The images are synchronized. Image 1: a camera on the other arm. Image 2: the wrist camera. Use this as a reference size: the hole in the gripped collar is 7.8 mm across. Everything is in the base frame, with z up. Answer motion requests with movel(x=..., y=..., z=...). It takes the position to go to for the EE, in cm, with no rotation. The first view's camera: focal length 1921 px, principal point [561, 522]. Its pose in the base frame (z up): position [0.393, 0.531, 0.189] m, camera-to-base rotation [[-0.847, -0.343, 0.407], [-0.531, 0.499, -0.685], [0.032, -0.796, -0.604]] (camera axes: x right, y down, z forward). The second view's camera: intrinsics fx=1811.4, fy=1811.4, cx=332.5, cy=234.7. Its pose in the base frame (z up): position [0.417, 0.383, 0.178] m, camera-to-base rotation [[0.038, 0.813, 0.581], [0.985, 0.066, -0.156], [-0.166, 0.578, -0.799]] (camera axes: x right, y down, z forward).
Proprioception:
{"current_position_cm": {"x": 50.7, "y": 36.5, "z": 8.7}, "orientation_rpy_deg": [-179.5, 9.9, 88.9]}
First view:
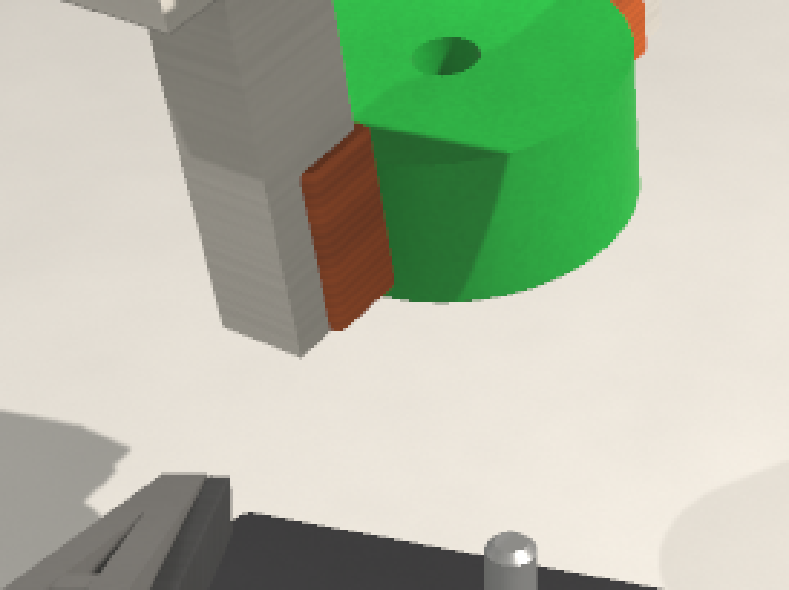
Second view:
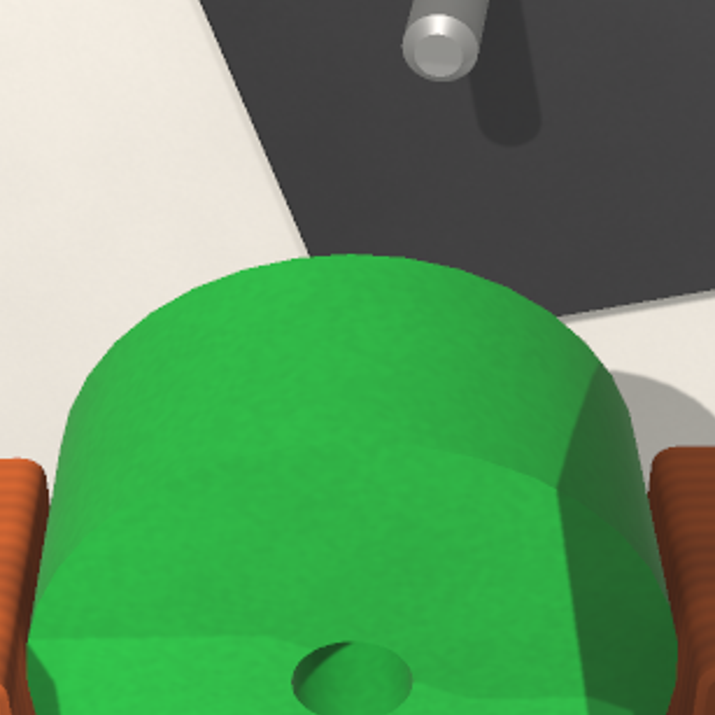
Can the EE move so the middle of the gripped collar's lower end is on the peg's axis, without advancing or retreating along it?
movel(x=49.9, y=36.6, z=8.7)
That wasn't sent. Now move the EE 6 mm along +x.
movel(x=51.3, y=36.5, z=8.7)
